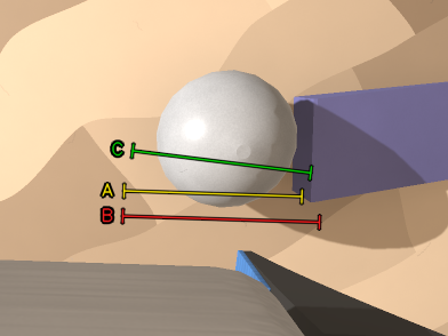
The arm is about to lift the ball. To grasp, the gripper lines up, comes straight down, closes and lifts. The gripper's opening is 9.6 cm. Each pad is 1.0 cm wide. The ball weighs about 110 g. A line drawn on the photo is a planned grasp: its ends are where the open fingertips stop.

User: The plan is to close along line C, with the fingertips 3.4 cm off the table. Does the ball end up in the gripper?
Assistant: Yes
